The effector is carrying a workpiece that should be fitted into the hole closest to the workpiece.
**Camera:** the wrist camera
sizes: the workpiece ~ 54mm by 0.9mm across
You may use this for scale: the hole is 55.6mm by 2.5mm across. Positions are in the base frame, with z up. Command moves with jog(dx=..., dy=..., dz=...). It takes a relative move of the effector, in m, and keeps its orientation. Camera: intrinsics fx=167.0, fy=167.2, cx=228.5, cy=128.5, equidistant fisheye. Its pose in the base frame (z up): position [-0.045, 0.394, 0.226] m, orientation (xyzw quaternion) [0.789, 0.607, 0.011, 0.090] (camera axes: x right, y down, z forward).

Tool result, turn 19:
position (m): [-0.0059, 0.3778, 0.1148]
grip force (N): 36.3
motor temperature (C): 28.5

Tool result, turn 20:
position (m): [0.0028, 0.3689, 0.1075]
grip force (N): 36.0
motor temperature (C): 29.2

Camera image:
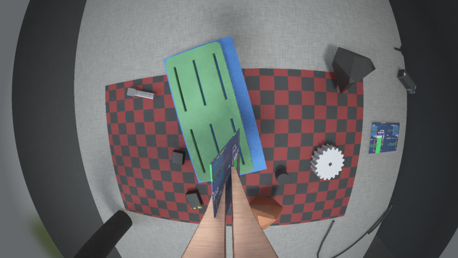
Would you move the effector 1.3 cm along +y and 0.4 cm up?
jog(dx=0.0000, dy=0.0130, dz=0.0040)

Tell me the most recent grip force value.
36.0 N
